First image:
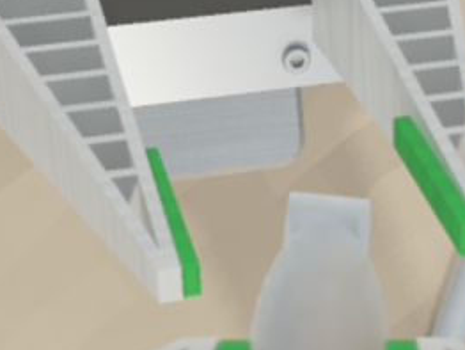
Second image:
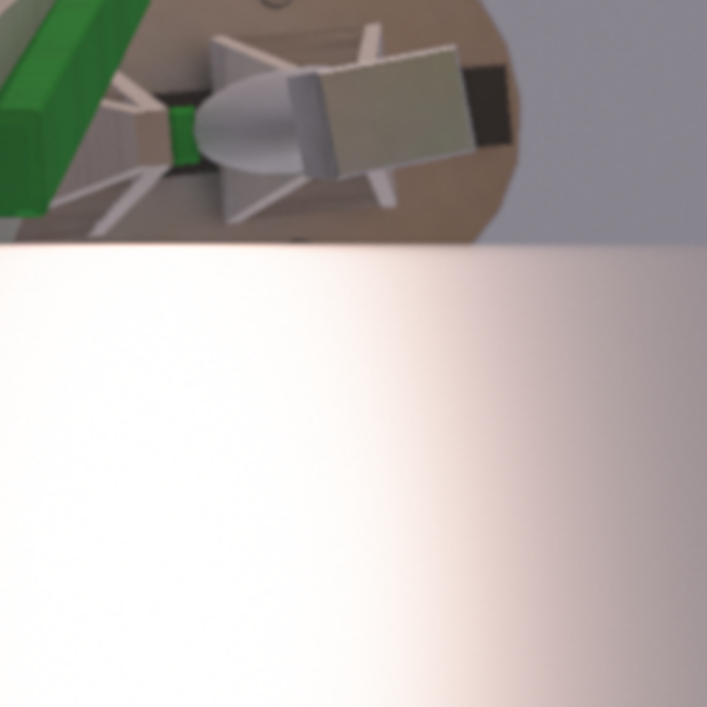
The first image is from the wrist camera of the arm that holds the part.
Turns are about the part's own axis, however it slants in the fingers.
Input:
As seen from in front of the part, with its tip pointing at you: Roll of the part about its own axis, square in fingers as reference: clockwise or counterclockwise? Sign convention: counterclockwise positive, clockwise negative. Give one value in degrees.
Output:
6
